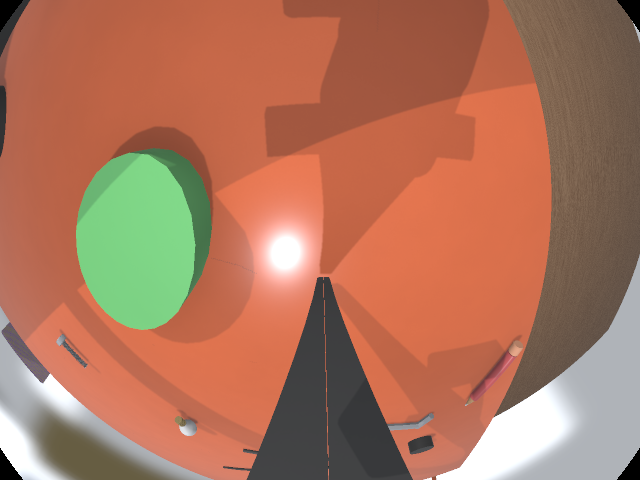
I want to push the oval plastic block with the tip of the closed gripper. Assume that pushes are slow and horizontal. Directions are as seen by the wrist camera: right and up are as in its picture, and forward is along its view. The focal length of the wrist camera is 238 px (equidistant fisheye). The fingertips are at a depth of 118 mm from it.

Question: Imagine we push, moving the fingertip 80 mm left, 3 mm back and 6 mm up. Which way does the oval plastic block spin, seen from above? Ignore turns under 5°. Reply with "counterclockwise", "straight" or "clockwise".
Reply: straight
